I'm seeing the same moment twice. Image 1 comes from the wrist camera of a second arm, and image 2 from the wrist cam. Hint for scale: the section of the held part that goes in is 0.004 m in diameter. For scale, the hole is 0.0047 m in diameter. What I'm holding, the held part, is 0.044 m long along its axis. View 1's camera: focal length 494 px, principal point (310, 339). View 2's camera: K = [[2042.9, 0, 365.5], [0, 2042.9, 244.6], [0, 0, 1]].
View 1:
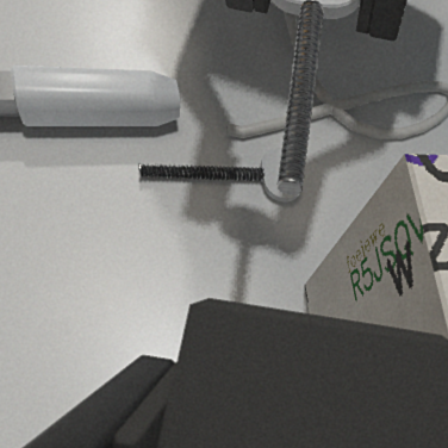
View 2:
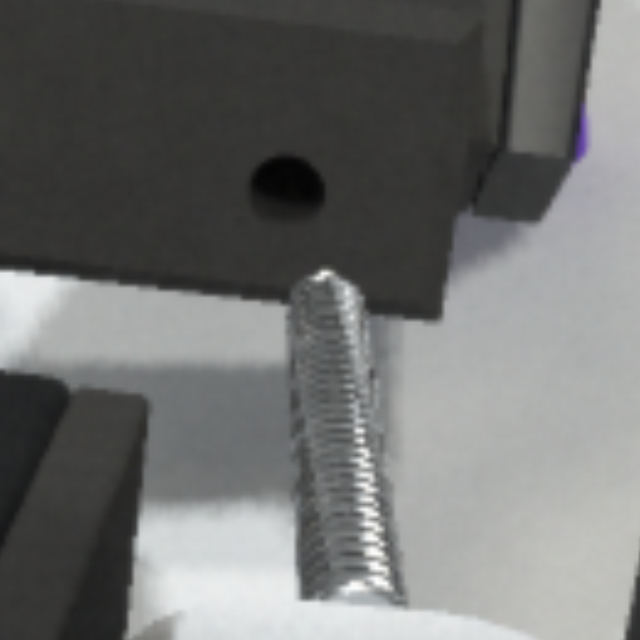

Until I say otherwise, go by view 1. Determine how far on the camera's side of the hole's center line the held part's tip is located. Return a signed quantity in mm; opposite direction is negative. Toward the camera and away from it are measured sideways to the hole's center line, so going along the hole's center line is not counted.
1
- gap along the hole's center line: 22 mm
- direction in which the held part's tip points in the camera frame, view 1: [-0.10, 0.96, -0.25]
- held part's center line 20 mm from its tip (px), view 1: (303, 76)
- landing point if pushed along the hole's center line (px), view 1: (264, 327)
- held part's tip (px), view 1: (289, 188)
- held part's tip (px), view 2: (325, 307)
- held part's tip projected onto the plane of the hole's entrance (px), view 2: (331, 184)
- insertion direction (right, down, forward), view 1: [-0.15, 0.96, -0.25]
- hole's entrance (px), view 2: (286, 192)
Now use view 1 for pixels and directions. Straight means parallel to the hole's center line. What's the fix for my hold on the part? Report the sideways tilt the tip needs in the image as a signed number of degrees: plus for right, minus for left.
-3°
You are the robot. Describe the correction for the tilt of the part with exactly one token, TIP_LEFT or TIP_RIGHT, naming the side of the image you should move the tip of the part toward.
TIP_LEFT
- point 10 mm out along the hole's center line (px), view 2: (280, 244)
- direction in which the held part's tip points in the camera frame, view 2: [-0.05, -0.31, 0.95]
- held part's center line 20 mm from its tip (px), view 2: (340, 475)
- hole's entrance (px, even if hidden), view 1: (283, 332)
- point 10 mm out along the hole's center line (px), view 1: (294, 266)
